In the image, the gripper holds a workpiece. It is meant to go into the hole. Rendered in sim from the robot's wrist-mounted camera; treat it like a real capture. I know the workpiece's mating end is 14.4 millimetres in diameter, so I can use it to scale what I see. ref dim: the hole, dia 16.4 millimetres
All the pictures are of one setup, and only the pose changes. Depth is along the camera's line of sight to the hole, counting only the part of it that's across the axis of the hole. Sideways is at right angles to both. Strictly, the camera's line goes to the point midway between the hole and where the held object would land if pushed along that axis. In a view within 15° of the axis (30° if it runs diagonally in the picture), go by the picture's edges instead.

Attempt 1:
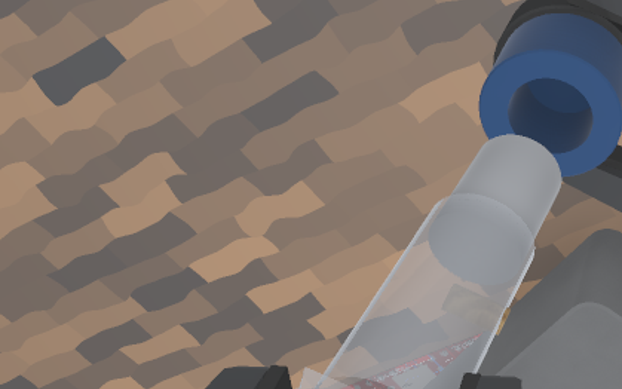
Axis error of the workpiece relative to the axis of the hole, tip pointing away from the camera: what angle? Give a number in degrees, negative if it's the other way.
-9
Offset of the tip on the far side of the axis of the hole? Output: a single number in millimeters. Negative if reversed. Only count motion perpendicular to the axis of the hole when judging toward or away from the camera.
-5
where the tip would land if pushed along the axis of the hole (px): (551, 94)

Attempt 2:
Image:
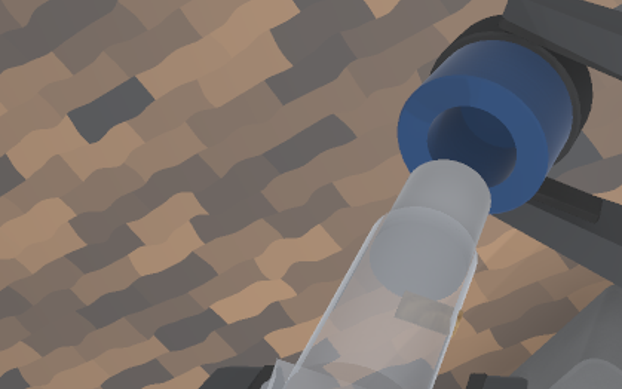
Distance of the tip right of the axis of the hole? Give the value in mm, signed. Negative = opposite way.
+2
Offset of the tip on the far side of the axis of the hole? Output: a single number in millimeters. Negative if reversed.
+3
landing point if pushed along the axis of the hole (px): (472, 163)

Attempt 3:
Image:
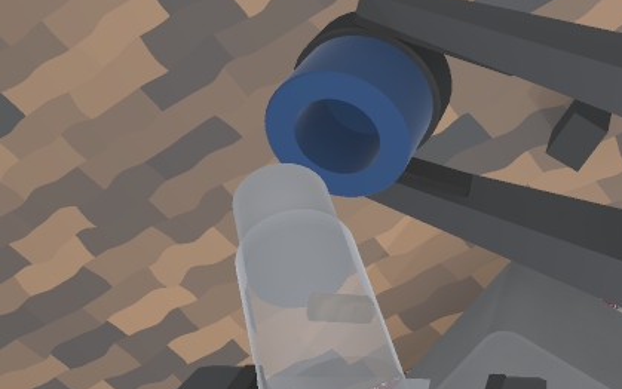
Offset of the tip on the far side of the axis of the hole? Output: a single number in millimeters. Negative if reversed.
-5
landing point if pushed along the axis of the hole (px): (344, 114)

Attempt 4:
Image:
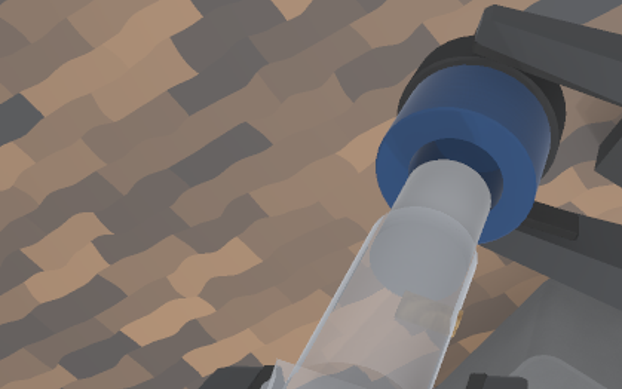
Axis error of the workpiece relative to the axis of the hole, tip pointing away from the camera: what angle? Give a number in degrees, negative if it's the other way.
0
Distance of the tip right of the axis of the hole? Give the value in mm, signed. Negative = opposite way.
0
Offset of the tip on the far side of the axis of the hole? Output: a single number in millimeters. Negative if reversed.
0
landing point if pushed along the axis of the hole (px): (455, 180)

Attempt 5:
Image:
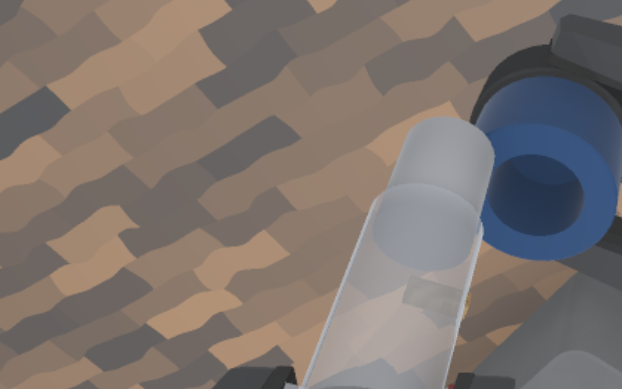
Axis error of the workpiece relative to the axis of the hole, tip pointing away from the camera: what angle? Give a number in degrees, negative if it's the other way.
-11
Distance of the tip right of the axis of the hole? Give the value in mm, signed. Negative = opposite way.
-16
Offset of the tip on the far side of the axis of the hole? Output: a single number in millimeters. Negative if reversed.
-4
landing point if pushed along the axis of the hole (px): (453, 144)

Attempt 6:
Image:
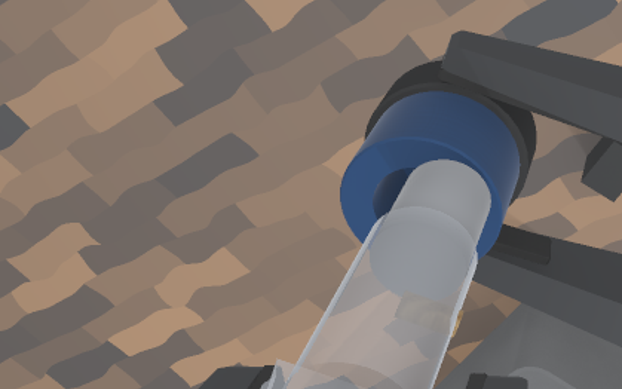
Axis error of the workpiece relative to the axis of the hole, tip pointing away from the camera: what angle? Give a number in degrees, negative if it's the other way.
0
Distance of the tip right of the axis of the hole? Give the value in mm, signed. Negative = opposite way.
+3
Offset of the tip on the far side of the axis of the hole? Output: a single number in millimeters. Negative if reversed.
-6
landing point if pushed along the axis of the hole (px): (451, 190)

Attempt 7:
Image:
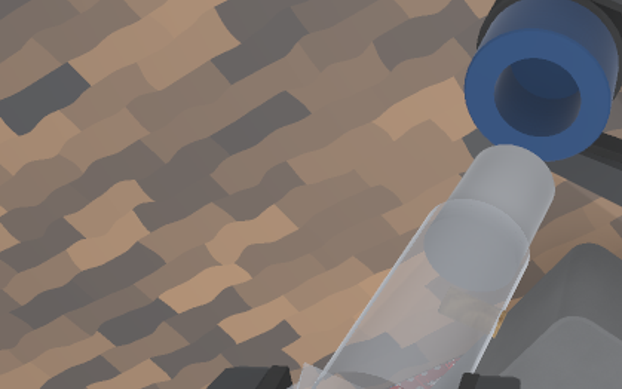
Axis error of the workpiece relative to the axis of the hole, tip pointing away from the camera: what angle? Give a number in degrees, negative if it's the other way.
-8
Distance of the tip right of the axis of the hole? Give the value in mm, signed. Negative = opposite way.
+1
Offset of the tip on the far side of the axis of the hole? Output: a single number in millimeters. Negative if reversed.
+2
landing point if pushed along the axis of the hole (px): (538, 110)

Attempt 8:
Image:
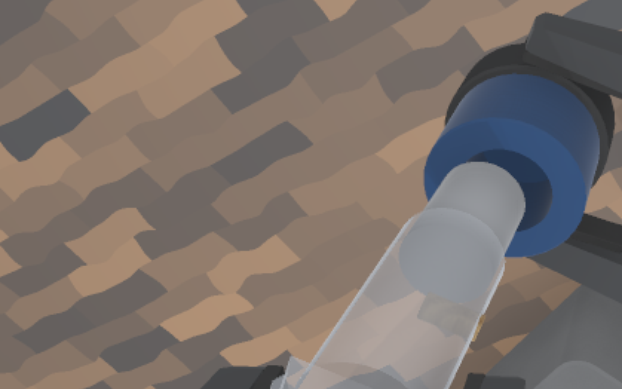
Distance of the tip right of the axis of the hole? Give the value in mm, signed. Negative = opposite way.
-3
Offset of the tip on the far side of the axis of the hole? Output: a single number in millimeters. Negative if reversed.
+2
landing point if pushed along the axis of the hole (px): (486, 193)
